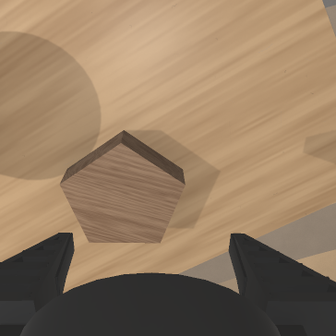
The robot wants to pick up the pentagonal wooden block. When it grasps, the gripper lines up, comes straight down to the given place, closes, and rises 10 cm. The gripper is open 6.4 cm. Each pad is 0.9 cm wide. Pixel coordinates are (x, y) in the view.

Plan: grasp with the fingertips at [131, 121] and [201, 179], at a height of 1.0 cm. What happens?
A finger catches its edge, and pushes it aside.
